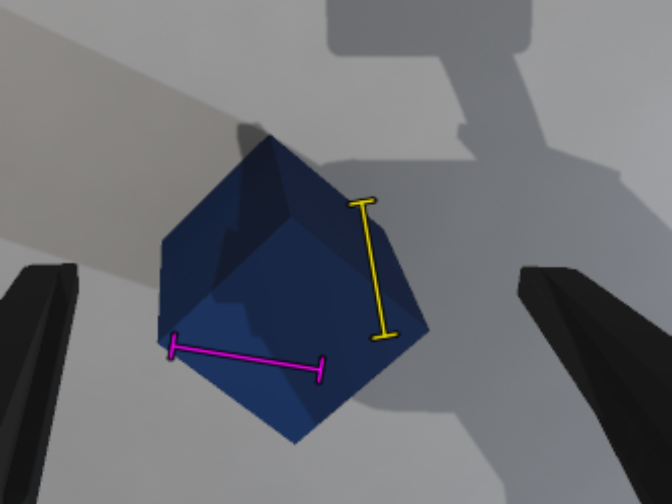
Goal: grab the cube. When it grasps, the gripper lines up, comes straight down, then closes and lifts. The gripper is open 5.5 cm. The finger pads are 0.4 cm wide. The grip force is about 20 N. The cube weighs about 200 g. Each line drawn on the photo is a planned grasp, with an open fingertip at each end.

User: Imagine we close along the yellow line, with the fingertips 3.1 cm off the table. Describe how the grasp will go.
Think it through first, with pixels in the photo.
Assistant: Open fingertips: (361, 202) and (384, 336)
Way in: clear.
The fingers overlap it by 2.9 cm from their tips.
They meet a corner or a slope.
That's too steep for friction to hold.
Answer: It slips out as the fingers close.
